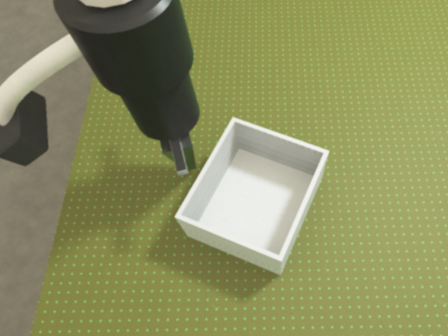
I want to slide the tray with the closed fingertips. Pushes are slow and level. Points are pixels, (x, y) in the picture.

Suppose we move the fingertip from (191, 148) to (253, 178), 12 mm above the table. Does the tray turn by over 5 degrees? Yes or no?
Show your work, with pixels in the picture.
In the picture, it goes mostly right.
The center of mass is at (256, 197).
The push's line passes above the center of mass.
Pushing right, above the center of mass, turns it clockwise.
Answer: Yes
